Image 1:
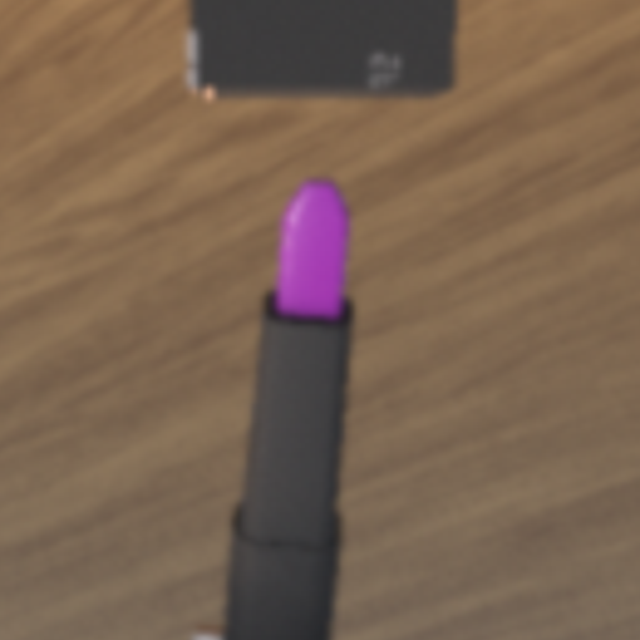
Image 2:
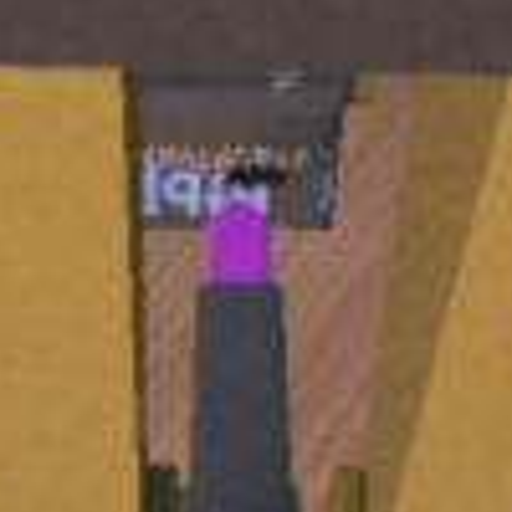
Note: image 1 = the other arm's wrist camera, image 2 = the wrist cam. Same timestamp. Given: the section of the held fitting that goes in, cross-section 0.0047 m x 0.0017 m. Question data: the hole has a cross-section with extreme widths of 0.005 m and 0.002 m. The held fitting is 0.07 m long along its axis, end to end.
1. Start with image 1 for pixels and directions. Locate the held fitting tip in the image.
(320, 182)
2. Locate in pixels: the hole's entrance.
(352, 59)
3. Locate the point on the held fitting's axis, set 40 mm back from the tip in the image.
(279, 611)
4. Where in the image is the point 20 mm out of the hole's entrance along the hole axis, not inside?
(349, 300)
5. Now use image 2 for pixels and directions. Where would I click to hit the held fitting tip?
(239, 202)
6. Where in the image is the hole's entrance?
(257, 176)
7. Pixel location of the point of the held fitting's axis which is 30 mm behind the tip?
(240, 489)
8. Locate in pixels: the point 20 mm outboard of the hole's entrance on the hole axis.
(278, 339)
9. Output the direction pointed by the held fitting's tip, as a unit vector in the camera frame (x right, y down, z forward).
[0.00, -0.80, 0.61]
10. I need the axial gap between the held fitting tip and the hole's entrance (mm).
8.0 mm
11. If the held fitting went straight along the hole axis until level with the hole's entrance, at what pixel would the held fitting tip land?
(231, 139)
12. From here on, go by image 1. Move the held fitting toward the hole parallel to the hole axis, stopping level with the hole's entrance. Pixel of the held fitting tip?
(321, 82)
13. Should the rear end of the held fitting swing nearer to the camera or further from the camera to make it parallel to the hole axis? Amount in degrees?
nearer, 4.0°
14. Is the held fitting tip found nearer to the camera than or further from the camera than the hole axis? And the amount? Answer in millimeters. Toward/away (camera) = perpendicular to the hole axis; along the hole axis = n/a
nearer, 3.7 mm
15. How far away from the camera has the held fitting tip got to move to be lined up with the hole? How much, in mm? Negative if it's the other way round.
+3.7
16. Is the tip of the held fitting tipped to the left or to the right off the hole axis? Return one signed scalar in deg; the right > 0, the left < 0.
+4.3
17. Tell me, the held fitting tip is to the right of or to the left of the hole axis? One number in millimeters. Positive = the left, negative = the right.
+2.2
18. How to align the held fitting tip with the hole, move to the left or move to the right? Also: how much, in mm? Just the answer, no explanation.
right, 2.2 mm
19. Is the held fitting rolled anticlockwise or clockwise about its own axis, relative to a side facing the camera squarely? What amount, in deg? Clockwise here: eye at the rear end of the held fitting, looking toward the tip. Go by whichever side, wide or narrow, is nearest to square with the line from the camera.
Unclear from this view: somewhere between 8.0° clockwise and 27.0° anticlockwise. A closer look or another angle would help.
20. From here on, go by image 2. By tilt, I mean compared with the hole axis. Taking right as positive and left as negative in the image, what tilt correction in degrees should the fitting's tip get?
-4.8°
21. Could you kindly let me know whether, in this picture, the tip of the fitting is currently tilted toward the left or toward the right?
The tip is tilted toward the right.
